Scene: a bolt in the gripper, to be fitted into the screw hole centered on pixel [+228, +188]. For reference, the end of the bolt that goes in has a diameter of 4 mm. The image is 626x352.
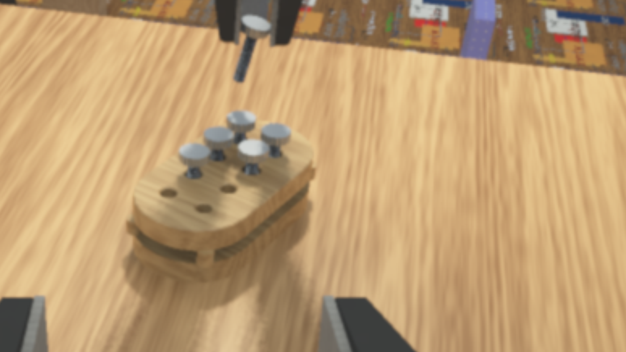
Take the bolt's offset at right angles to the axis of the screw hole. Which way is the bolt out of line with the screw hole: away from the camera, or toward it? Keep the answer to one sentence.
It is out of line away from the camera.
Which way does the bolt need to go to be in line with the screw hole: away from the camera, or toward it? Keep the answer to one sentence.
It needs to go toward the camera.
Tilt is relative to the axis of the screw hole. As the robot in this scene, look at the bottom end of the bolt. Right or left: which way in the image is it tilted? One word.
left
